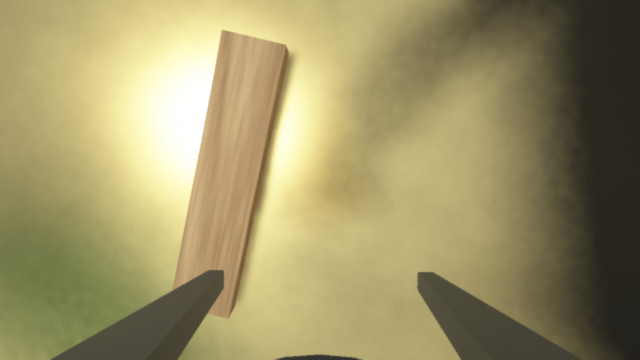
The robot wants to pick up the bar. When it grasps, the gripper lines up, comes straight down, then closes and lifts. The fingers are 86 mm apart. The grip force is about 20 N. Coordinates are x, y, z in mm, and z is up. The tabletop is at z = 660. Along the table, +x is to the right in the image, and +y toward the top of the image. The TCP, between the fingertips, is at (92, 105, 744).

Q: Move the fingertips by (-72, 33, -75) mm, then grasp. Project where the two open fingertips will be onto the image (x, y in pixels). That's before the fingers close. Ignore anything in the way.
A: (149, 185) and (278, 186)

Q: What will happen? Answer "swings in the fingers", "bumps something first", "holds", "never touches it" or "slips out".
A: holds

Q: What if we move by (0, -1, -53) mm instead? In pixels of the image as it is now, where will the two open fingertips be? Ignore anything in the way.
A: (250, 243) and (391, 245)

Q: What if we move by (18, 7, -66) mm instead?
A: (282, 226) and (414, 227)
